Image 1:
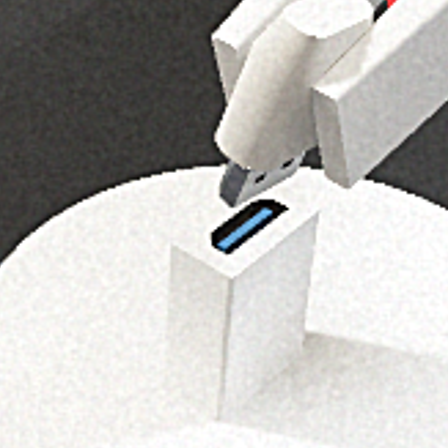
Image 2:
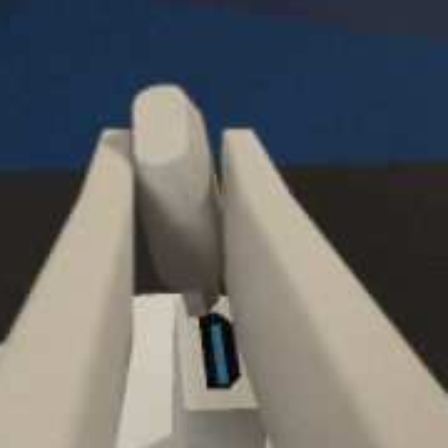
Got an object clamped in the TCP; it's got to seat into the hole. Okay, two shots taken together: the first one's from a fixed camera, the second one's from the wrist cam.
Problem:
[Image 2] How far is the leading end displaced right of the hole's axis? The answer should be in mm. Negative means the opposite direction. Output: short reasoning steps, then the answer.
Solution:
Leading end at (201,276), hole at (219,349)
Gap along the axis ≈ 11.3 mm
Pushed straight in, it lands at (199,333)
Its miss has a component of 21.1 px left
Scale that way ≈ 6.79 px/mm
Offset = 21.1 / 6.79 = 3.1 mm
Answer: -3.1
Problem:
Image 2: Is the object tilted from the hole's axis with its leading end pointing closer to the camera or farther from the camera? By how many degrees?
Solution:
Farther, 9°
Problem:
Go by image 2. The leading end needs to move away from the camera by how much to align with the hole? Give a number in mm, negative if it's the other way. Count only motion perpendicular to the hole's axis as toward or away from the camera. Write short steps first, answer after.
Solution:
Image 2: leading end at (201,276), hole at (219,349)
Image 1: leading end at (252,183), hole at (245,223)
Let g be the gap along the axis, d the offset away from image 2's camera, and s the offset to the right in image 2
s ≈ -3.1 mm
In image 2 it looks 9.8 mm out along the axis: 0.69 g + 0.73 d + 0.01 s = 9.8
In image 1 it looks 5.8 mm out along the axis: 0.76 g - 0.48 d + 0.44 s = 5.8
Solving: g = 11.2 mm, d = 2.9 mm
Answer: -2.9
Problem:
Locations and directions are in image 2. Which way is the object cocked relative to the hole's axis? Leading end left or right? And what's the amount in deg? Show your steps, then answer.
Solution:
Leading end at (201,276)
30 mm back along its center line: (161,128)
If it were straight, that would be at (207,104)
The difference has a component of 44.0 px left
At about 7.68 px/mm, that's 44.0 / 7.68 = 5.7 mm
Its top leans asin(5.7 / 30) = 11° that way, so its leading end points right
Answer: Right, 11°
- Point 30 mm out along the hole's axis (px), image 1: (261,57)
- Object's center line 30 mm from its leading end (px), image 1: (326,16)
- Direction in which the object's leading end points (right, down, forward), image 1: [-0.22, 0.71, 0.67]
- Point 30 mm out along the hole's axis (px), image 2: (227,186)
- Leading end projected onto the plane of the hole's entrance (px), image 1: (246,242)
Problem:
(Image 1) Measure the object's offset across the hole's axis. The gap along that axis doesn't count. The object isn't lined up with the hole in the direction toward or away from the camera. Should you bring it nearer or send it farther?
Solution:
Farther
